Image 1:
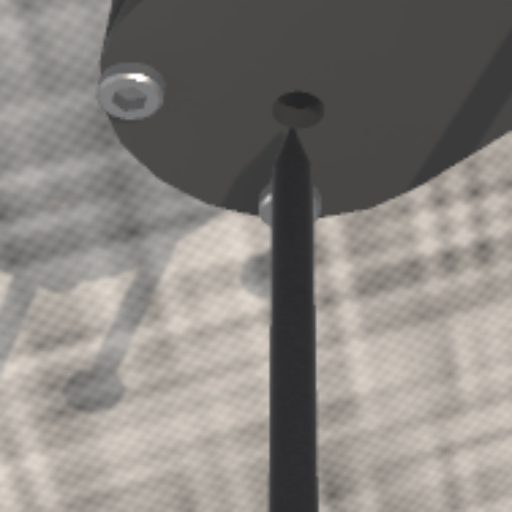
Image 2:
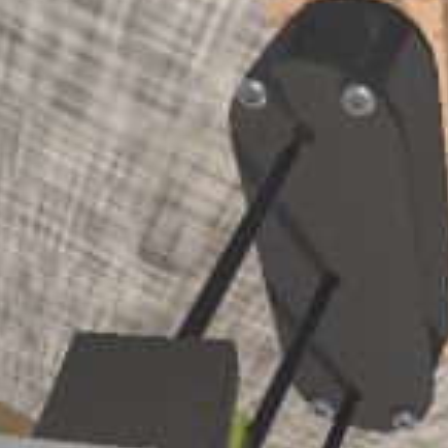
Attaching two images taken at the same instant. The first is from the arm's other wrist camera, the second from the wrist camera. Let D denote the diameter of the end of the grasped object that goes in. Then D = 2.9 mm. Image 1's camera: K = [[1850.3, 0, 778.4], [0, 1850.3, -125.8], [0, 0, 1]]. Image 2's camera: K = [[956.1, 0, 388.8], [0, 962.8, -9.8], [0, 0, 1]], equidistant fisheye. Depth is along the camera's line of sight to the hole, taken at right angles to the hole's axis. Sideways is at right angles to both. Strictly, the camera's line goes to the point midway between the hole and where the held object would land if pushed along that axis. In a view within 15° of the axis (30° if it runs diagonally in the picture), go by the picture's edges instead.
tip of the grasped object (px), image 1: (292, 129)
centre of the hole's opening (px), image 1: (298, 110)
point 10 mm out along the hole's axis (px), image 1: (290, 212)
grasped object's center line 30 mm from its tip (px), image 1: (293, 468)
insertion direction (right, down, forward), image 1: [-0.15, -0.61, 0.78]
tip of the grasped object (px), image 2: (298, 137)
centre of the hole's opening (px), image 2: (303, 134)
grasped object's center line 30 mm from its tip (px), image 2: (217, 285)
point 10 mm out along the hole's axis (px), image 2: (279, 174)
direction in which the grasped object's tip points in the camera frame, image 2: [0.27, -0.49, 0.83]
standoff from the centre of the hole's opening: 1.6 mm
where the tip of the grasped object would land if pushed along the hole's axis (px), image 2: (302, 131)
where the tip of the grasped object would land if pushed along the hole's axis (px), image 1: (293, 114)
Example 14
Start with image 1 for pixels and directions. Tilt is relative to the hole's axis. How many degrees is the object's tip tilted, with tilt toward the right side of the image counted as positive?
-3°
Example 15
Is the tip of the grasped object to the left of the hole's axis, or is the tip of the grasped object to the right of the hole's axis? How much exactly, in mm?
left, 0.3 mm
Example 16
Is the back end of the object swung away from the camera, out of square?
No
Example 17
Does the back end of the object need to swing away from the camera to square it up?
Yes
